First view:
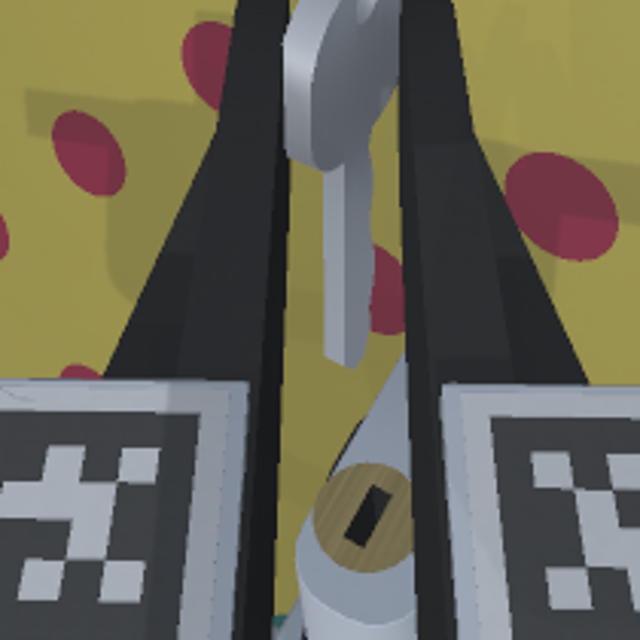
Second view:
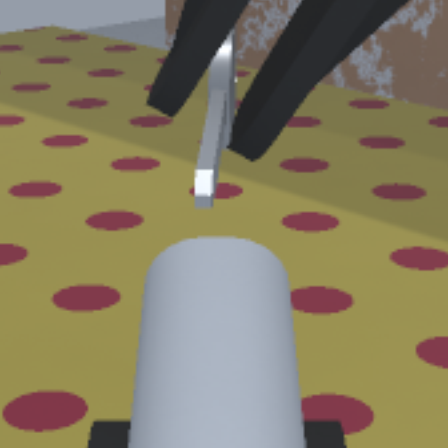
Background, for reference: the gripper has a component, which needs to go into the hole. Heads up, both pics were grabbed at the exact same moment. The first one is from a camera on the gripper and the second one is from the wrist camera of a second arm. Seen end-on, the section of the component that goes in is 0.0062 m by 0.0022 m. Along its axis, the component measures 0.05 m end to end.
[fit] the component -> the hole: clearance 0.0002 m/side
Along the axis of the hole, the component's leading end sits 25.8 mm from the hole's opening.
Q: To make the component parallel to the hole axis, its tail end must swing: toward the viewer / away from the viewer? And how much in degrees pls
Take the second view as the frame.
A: toward, 2°

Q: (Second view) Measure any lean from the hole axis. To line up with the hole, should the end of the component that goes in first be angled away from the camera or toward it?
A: away

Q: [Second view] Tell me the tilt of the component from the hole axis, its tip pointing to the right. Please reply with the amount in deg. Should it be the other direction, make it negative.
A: -4

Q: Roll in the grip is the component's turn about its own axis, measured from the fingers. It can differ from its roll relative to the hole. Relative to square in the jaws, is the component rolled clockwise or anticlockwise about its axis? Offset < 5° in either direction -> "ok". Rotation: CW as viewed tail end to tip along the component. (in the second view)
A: clockwise

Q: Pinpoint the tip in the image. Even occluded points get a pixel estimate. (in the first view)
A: [349, 358]

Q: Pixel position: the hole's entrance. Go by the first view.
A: [368, 515]

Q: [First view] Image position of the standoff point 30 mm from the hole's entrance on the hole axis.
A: [346, 330]

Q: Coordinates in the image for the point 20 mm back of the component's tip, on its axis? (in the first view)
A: [350, 215]

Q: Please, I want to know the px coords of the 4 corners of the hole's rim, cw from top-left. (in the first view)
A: [371, 484], [393, 494], [364, 548], [342, 537]

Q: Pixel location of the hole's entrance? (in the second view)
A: [200, 318]

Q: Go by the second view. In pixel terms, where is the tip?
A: [202, 201]

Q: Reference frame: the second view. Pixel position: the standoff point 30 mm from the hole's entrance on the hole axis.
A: [202, 186]

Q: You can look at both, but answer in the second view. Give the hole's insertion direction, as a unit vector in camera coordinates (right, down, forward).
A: [0.00, 0.45, -0.89]

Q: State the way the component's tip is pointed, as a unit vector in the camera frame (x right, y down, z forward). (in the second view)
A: [-0.07, 0.42, -0.91]

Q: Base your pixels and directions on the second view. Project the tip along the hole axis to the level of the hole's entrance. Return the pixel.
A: [200, 318]

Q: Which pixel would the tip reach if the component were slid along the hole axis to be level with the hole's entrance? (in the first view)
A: [368, 515]

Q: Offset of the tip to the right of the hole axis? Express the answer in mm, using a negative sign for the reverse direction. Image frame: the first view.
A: 0.0
